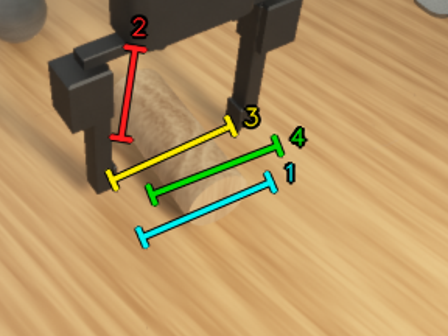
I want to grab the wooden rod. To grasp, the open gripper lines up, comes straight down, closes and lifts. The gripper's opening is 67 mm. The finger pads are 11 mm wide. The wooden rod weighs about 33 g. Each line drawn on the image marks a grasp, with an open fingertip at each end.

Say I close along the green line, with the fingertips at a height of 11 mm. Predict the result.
It's held firmly, and lifts cleanly.
